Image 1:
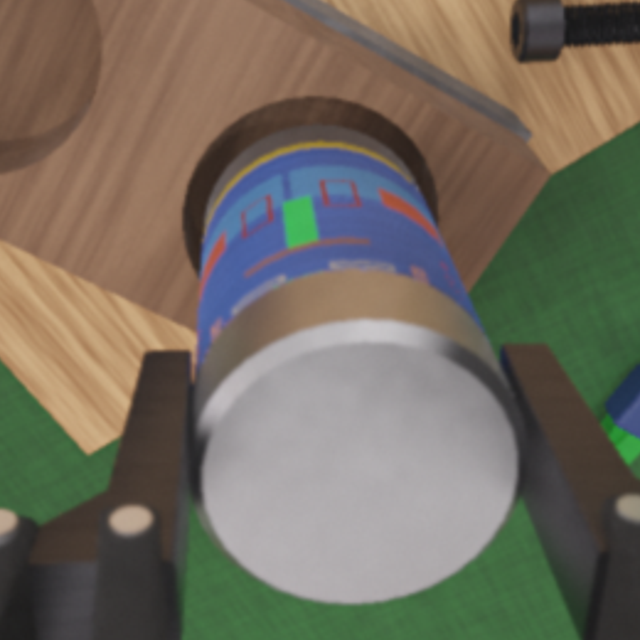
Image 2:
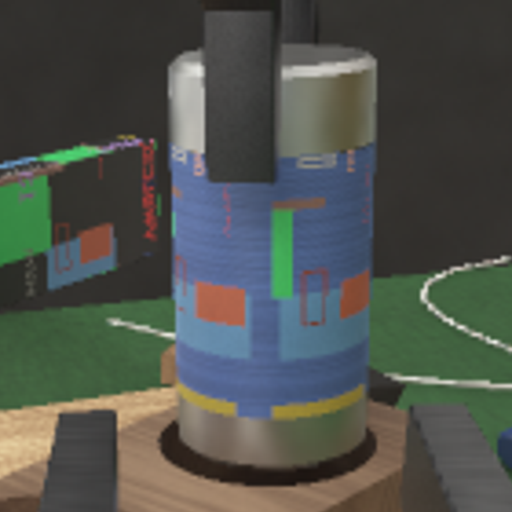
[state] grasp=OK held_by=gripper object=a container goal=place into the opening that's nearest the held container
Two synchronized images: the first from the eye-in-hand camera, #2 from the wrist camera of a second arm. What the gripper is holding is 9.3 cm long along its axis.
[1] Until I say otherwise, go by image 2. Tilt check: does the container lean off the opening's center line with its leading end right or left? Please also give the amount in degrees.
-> 0 degrees
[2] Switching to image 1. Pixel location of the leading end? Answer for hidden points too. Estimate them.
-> (314, 230)
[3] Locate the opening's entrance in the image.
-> (310, 223)
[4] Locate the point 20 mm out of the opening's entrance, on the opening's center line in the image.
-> (317, 260)
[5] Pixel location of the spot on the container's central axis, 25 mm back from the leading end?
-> (323, 277)
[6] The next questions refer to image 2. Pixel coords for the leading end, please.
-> (271, 435)
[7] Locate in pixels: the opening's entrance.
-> (267, 440)
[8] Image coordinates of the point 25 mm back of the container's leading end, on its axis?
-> (271, 340)
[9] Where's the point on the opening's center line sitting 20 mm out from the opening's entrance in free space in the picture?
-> (267, 365)
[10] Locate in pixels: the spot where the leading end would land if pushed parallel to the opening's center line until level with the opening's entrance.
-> (271, 439)
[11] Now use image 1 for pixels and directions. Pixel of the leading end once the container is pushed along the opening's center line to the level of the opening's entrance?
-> (314, 228)
